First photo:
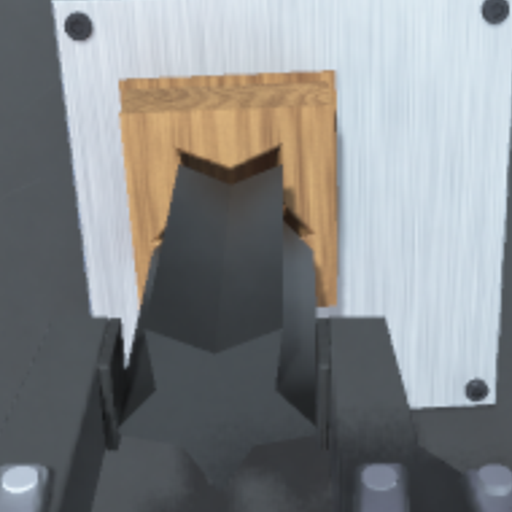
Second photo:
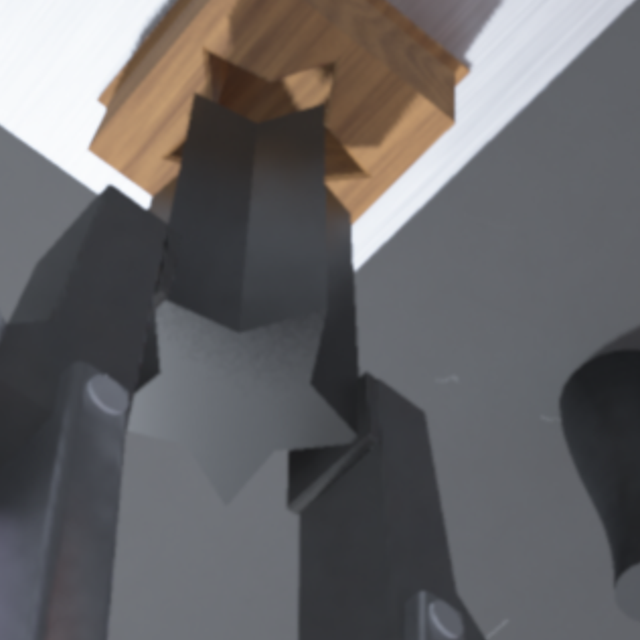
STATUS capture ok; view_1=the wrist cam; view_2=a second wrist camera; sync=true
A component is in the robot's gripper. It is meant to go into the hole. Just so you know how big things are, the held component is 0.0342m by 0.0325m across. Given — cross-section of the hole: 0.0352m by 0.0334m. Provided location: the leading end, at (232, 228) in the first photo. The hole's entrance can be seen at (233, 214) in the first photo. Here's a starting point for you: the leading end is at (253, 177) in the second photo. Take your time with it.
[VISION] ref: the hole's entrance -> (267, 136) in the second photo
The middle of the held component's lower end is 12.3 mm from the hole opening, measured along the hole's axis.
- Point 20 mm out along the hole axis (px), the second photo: (254, 192)
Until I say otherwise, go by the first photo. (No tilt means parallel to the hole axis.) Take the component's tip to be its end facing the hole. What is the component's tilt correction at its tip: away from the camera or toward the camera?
The tip needs 5° away from the camera.
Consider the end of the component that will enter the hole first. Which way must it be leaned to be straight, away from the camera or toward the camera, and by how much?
Away from the camera, 5°
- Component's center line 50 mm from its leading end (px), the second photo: (238, 342)
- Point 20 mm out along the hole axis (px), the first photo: (232, 250)
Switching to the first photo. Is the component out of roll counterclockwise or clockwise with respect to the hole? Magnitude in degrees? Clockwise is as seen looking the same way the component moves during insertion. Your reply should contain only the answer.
Clockwise, 2 degrees
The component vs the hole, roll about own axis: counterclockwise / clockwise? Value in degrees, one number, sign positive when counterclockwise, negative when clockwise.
-2
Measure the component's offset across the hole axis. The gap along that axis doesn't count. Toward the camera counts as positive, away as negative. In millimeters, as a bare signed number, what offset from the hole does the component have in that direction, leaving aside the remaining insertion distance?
2
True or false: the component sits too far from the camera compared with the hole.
False
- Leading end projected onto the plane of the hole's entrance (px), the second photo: (261, 143)
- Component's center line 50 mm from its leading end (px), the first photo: (220, 361)
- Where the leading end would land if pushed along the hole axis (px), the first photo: (232, 207)
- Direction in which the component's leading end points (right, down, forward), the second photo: [-0.01, -0.50, 0.86]
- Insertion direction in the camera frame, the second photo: [0.07, -0.54, 0.84]
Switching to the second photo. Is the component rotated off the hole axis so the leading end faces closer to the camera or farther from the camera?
Farther
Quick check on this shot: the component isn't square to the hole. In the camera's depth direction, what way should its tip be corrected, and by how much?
Toward the camera, 3°
